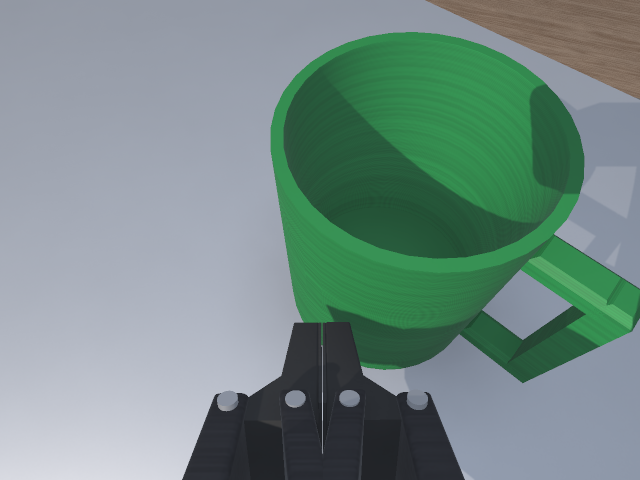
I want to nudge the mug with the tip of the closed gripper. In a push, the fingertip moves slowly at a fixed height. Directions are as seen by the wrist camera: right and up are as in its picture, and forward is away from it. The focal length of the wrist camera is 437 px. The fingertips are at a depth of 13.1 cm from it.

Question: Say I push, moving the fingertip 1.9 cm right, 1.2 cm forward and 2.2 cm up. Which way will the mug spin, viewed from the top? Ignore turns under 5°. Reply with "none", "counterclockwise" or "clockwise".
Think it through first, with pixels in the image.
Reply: The push goes from (322, 349) to (378, 273).
In the image, it goes mostly up.
The center of mass is at (406, 244). Projected to the push's height, it's at (413, 224).
The push's line passes through the center of mass.
Pushing up, through the center of mass, slides it with almost no turn.
Answer: none
